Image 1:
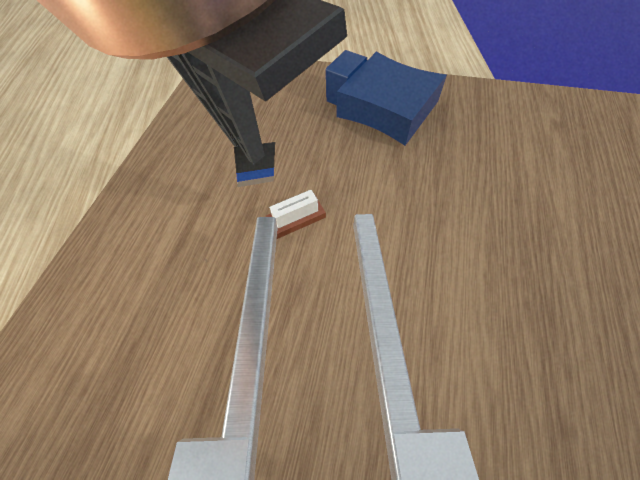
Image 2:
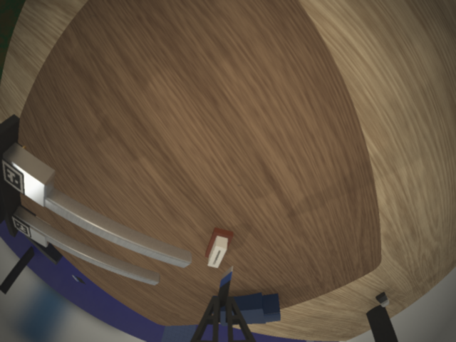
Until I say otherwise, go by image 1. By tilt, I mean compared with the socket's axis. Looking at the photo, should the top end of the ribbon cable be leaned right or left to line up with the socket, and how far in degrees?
Left, 12°

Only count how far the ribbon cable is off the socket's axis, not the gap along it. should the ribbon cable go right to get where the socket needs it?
yes

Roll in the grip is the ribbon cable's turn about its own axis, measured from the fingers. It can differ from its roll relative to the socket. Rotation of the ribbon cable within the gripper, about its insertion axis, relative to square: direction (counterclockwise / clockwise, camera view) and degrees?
clockwise, 22°

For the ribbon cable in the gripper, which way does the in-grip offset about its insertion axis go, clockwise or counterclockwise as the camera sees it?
clockwise

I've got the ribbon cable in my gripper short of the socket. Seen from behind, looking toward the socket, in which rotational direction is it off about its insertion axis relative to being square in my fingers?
Clockwise

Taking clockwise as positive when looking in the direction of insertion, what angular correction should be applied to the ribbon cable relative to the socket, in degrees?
-6°
